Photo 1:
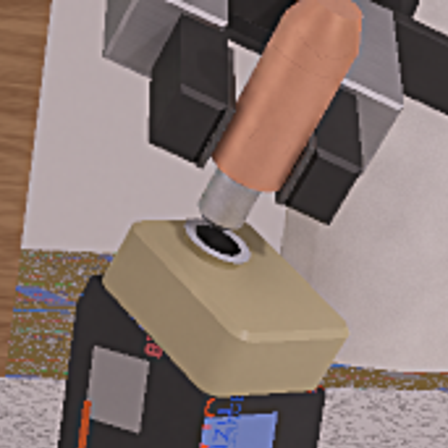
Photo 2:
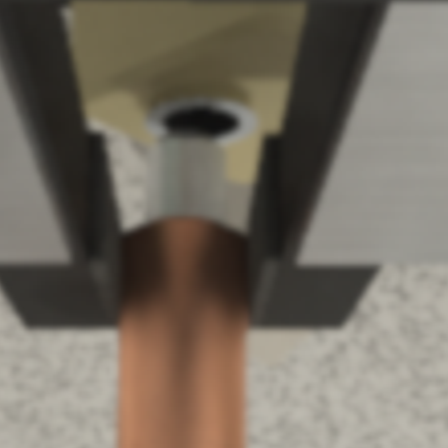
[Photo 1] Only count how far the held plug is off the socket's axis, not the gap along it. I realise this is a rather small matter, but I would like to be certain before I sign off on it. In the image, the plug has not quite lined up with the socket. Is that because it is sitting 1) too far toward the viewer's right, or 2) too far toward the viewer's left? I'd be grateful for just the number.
2
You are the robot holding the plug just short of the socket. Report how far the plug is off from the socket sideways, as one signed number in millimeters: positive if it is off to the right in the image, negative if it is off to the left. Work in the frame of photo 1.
-2.4 mm
